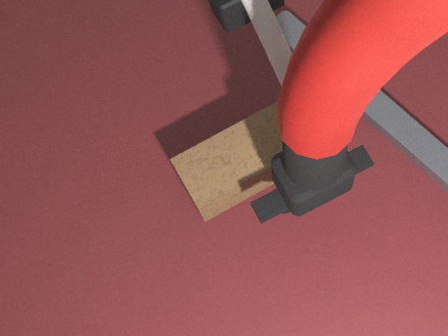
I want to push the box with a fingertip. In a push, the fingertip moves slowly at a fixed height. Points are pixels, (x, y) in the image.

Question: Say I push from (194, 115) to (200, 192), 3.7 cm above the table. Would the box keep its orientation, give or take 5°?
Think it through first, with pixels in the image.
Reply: In the image, it goes mostly down.
The center of mass is at (240, 162). Projected to the push's height, it's at (238, 157).
The push's line passes left of the center of mass.
Pushing down, left of the center of mass, turns it counterclockwise.
Answer: No
